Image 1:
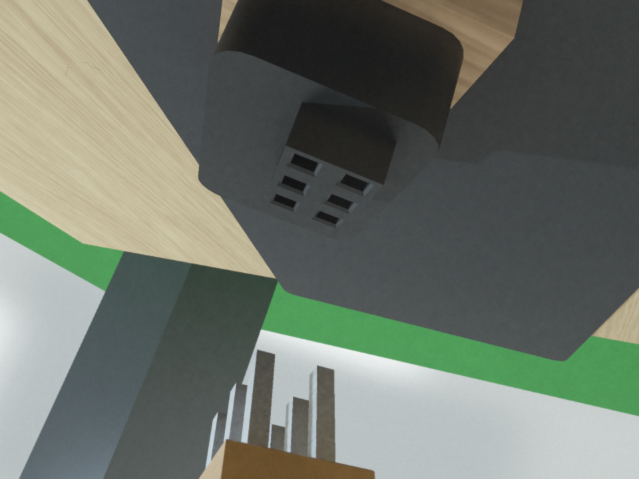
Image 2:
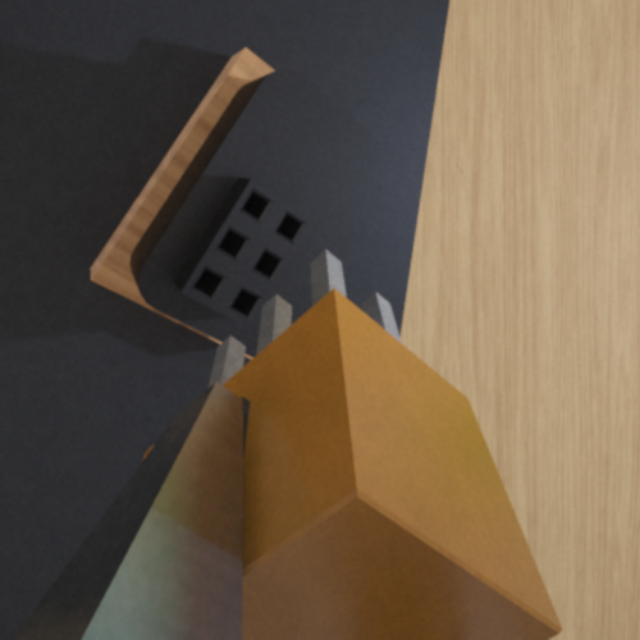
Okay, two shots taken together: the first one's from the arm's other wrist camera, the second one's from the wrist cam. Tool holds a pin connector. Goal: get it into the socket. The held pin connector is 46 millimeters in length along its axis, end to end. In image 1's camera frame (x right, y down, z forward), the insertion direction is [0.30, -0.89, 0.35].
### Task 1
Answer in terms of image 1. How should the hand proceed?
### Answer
Tilt the pin connector's rear end 12° left and 28° away from the camera, pivoting on its tip. Twist it 6° counterclockwise, as seen from its rear end. Move the pin connector 4.5 mm left and 5.6 mm away from the camera. Then slide it straight in.
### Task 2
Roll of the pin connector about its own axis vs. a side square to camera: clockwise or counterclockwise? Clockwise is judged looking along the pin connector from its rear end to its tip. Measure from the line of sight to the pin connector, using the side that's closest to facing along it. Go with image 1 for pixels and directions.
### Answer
clockwise
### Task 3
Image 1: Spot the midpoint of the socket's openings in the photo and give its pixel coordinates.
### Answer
(316, 194)
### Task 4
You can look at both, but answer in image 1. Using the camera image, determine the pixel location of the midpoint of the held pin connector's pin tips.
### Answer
(270, 396)
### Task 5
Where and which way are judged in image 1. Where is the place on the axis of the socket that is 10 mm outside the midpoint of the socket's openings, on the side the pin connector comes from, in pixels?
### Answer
(303, 231)
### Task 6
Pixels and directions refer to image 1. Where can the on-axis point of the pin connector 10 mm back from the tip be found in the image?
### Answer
(266, 442)
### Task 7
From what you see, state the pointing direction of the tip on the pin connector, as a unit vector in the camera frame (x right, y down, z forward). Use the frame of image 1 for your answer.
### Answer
[0.01, -0.68, 0.73]
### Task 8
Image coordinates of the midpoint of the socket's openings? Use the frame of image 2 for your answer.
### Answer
(251, 254)
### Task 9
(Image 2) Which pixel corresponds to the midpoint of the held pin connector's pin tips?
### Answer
(302, 325)
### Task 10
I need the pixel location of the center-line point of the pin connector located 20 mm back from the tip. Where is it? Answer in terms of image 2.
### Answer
(302, 420)
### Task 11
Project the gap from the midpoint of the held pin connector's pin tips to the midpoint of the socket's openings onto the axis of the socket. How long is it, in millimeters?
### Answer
48.0 mm
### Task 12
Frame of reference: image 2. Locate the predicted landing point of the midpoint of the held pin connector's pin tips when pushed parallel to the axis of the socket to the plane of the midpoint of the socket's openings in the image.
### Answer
(227, 267)
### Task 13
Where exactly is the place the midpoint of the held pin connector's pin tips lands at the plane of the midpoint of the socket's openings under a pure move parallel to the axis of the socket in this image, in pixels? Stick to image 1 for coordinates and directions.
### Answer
(338, 191)
